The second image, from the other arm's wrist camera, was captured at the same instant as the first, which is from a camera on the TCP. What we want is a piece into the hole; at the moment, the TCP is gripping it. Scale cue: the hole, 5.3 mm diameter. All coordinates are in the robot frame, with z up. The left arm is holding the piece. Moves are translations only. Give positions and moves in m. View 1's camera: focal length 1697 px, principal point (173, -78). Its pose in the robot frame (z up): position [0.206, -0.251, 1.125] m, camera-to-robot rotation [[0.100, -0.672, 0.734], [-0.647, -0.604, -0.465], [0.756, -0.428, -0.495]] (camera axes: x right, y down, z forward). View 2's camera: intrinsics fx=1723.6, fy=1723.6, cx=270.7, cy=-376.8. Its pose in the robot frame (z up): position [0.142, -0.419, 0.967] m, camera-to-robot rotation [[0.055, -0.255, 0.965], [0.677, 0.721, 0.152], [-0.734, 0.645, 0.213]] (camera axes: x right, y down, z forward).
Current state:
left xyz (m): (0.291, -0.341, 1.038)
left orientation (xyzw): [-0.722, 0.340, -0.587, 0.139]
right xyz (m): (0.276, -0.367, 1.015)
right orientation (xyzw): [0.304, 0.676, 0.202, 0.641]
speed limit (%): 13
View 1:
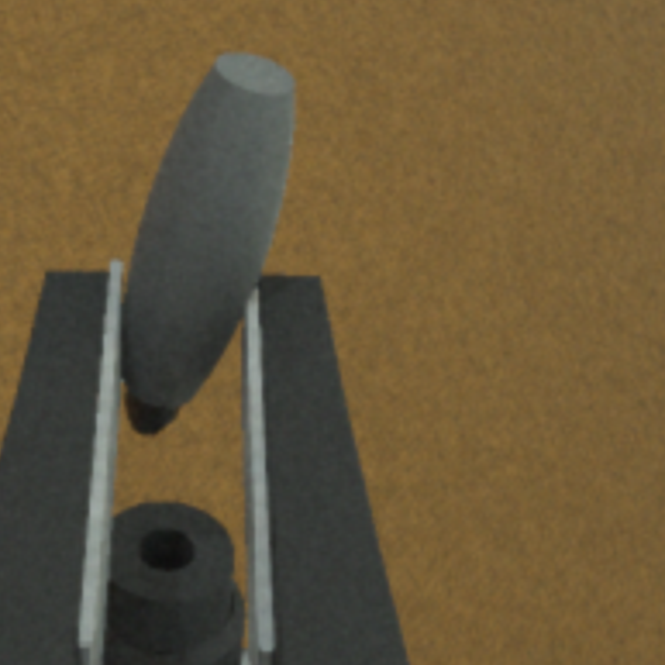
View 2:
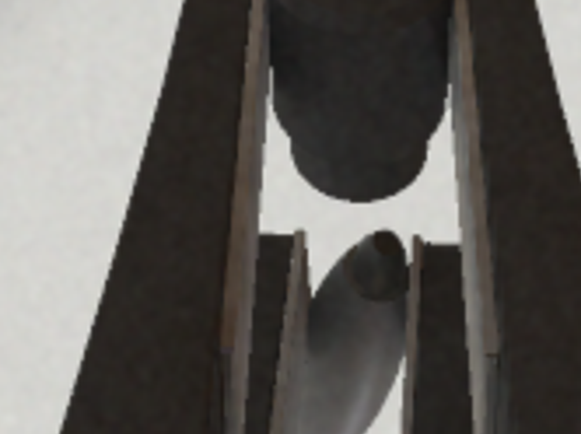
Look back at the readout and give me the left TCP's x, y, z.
(0.291, -0.341, 1.038)
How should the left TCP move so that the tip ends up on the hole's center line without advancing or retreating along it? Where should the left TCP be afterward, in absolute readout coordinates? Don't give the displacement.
(0.291, -0.343, 1.040)
